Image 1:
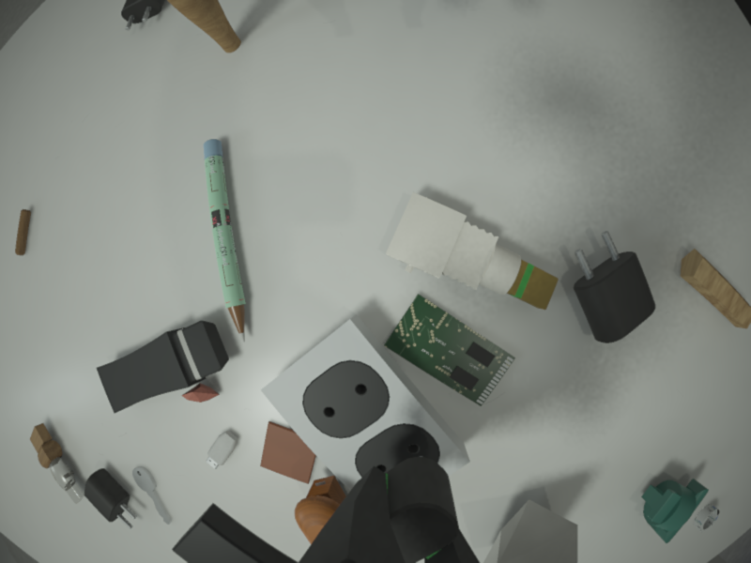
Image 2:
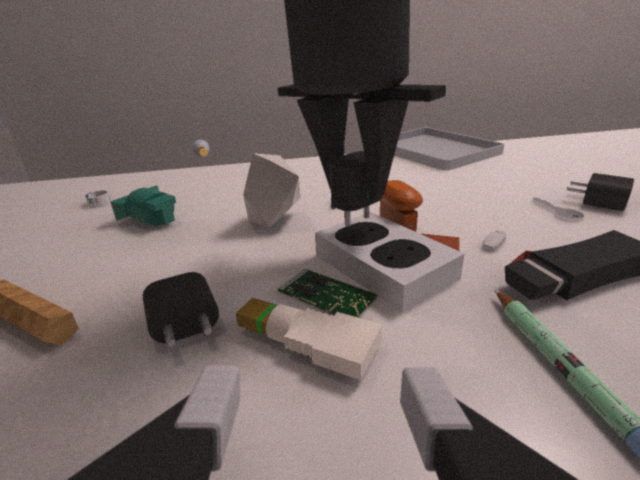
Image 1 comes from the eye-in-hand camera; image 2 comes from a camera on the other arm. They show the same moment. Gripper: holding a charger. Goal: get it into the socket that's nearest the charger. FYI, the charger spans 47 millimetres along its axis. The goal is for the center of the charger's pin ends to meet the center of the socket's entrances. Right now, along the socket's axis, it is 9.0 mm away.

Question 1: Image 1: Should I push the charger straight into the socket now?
No. Twist the charger 3° clockwise, as seen from its back end. Move the charger 3.4 mm left and 1.0 mm to the near side. Then guide it straight in.
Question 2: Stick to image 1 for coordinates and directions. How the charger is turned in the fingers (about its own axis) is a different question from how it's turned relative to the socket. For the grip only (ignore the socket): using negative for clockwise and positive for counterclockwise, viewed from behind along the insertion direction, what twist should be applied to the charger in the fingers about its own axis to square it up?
8°
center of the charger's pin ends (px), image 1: (404, 471)
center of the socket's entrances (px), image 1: (397, 459)
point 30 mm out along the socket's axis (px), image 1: (394, 496)
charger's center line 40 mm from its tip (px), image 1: (403, 529)
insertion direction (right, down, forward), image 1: [0.10, -0.01, 1.00]
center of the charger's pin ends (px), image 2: (357, 221)
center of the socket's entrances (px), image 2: (361, 233)
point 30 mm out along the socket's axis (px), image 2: (362, 194)
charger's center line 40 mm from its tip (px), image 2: (356, 167)
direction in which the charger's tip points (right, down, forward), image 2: [0.05, 0.88, 0.46]
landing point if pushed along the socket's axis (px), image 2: (357, 232)
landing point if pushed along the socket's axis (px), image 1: (404, 461)
